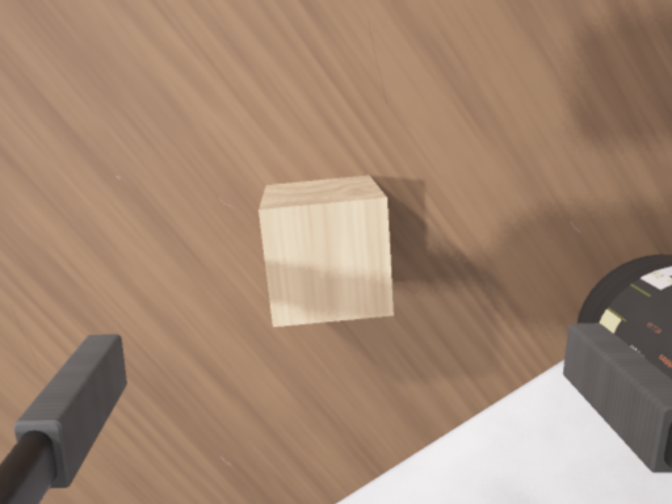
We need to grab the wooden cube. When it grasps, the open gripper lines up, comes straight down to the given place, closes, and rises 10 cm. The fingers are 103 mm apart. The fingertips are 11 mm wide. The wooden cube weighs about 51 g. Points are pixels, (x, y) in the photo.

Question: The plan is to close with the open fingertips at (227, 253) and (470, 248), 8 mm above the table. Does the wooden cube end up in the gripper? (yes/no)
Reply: yes
